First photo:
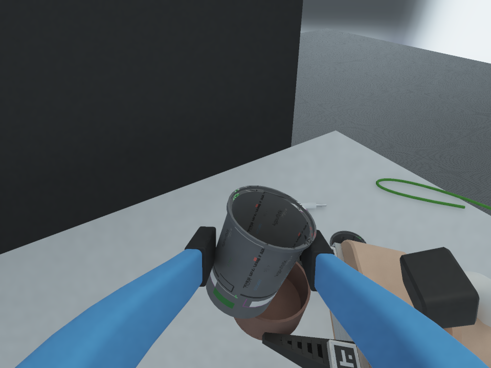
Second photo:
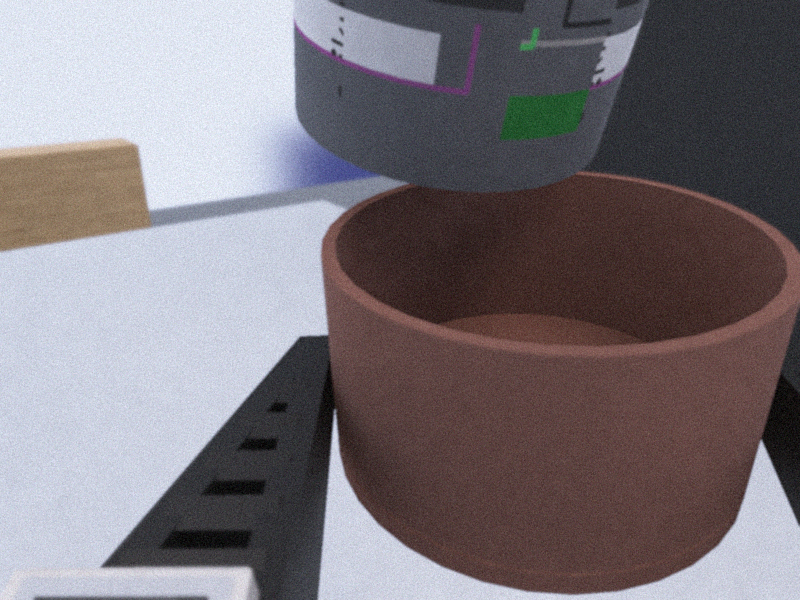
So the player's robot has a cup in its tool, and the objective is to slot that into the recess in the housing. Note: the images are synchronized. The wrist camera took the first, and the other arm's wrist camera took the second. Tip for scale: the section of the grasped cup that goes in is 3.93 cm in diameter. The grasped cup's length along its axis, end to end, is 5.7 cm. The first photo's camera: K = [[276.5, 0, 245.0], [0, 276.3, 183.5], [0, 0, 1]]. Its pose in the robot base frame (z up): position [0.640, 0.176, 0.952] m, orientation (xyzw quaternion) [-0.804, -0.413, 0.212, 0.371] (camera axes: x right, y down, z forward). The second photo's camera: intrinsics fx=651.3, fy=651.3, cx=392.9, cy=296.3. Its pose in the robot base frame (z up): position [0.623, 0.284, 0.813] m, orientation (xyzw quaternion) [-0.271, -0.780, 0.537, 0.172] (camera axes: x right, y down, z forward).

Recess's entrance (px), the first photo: [271, 282]
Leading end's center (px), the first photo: [238, 286]
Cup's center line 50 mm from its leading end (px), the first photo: [268, 223]
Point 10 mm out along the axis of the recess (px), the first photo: [273, 273]
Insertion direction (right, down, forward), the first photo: [-0.07, 0.76, 0.65]
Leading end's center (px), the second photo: [446, 112]
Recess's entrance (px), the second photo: [546, 234]
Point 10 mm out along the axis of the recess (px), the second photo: [553, 143]
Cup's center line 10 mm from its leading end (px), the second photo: [459, 35]
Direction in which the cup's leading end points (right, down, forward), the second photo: [-0.10, 0.76, 0.64]
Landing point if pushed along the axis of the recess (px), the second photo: [446, 180]
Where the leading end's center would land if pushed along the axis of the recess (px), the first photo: [238, 294]

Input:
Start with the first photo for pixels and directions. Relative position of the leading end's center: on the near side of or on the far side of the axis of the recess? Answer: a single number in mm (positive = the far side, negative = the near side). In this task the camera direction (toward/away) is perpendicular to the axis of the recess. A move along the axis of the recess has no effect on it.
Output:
-12.2

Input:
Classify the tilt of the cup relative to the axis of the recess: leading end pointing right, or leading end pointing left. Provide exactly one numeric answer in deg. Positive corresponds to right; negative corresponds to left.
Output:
-11

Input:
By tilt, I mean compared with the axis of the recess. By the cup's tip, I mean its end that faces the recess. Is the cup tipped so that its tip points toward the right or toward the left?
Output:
Its tip points toward the left.

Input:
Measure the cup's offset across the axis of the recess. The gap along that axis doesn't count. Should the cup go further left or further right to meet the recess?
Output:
right

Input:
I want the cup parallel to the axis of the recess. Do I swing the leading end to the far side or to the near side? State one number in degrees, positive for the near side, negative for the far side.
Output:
-9

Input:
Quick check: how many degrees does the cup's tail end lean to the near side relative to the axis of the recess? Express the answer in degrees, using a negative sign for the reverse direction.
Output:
-9

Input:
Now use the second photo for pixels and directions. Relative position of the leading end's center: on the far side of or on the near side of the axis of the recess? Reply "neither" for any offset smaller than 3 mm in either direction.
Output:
Far side
